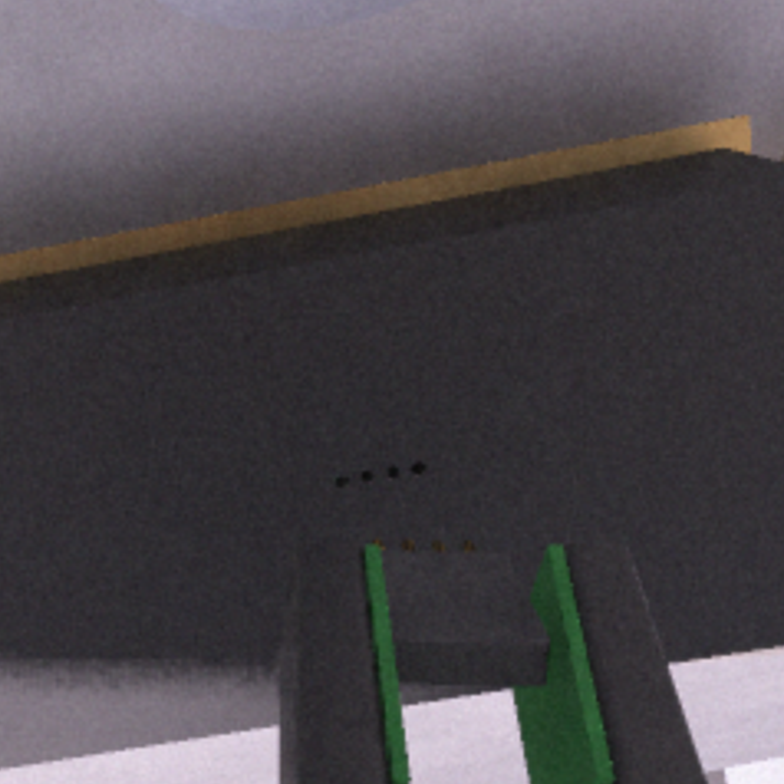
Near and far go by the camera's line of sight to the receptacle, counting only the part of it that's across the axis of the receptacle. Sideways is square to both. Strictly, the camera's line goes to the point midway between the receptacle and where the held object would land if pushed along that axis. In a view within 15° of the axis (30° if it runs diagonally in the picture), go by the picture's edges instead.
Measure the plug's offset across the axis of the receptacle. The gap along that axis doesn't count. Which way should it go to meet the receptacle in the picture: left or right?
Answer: Left
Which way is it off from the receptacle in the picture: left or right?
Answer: Right
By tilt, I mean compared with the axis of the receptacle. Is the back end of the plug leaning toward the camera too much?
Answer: Yes
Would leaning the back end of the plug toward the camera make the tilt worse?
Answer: Yes
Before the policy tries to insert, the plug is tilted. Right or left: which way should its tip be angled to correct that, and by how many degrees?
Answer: Left, 2 degrees
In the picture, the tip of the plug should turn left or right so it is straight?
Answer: left
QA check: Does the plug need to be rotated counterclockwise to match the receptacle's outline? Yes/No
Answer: Yes
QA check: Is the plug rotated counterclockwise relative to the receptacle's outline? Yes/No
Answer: No
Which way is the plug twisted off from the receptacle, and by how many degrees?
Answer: Clockwise, 10°
